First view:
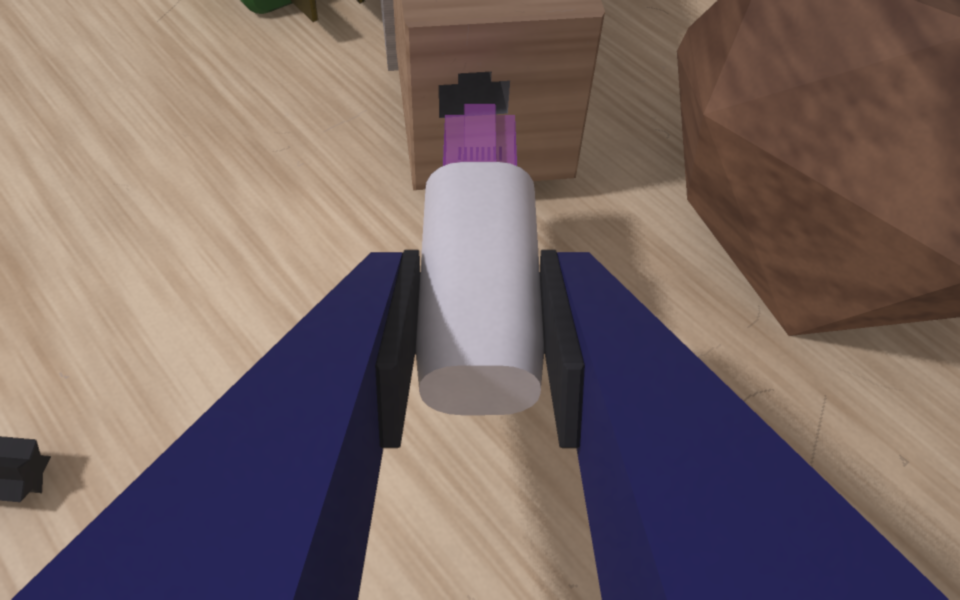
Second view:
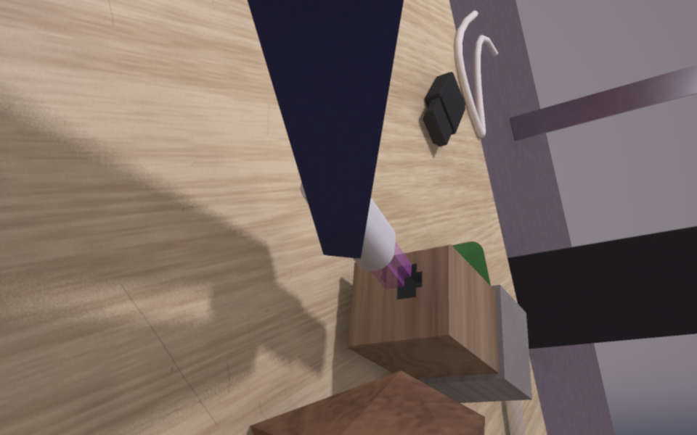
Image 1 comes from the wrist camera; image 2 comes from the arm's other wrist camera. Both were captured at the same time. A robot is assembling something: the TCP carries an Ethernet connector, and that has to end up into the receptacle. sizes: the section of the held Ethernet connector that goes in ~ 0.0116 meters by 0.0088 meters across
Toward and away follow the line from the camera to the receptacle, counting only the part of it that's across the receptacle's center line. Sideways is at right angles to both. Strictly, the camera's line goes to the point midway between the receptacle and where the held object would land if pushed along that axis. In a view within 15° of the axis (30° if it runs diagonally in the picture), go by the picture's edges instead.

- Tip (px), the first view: (480,129)
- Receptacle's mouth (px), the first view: (474,99)
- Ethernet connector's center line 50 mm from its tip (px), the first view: (479,373)
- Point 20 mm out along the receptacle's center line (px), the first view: (490,182)
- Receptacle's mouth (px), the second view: (406,281)
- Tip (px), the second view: (396,273)
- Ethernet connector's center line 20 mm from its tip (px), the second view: (370,240)
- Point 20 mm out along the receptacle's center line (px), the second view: (378,258)
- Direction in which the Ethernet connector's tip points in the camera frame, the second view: [0.45, 0.57, 0.68]
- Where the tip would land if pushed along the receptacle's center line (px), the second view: (406,281)
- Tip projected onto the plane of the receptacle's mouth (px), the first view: (474,99)
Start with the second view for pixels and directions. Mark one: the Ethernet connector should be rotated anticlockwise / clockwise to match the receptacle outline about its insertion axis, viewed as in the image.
clockwise
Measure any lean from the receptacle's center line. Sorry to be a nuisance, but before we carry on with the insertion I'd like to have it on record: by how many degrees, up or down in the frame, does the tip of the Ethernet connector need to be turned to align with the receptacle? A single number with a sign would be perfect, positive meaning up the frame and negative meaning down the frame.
+8°
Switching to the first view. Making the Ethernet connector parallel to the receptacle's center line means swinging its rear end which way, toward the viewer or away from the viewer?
Away
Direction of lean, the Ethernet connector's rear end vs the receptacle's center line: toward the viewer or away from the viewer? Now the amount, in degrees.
Toward, 5°
